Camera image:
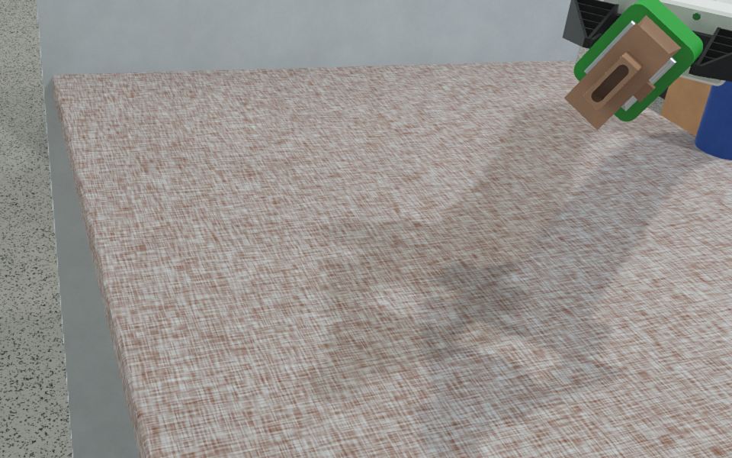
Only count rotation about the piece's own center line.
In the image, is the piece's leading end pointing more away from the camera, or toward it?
toward
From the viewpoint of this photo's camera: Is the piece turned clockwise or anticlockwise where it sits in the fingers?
clockwise
